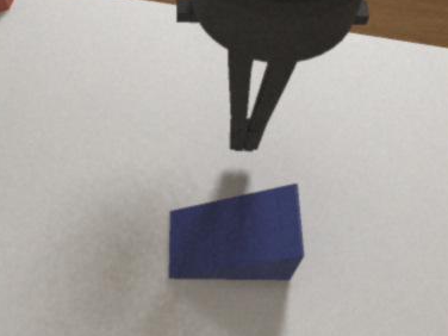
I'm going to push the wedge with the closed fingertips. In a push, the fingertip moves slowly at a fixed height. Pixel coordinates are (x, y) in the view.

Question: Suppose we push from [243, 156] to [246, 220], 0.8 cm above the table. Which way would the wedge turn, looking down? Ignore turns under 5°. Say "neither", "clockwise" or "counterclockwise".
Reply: neither

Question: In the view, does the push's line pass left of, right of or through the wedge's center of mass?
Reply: Through it

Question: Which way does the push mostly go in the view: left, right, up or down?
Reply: down
